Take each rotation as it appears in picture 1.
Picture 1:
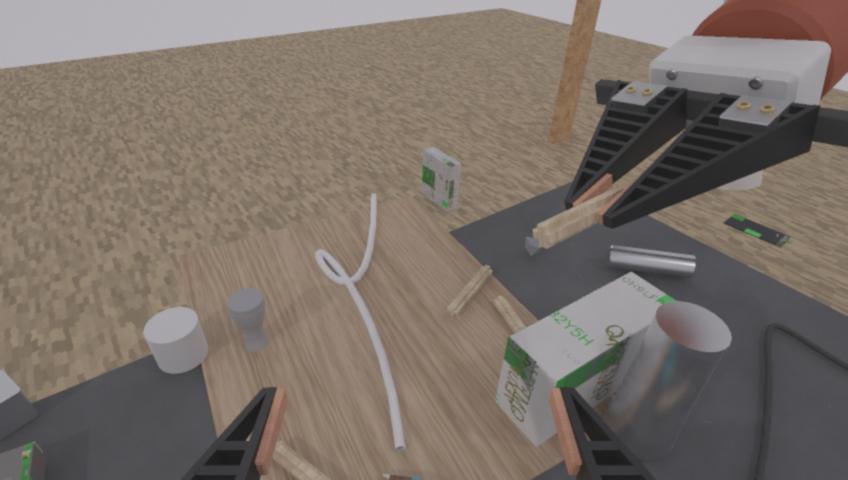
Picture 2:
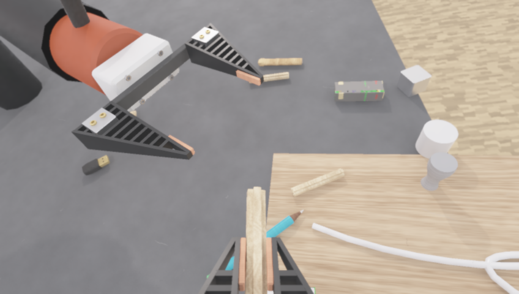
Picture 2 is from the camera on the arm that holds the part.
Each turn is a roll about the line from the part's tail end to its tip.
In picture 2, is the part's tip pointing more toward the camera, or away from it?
Away
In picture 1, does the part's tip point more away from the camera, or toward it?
Toward
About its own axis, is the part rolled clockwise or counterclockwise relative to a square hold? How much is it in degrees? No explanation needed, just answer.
Counterclockwise, 10°
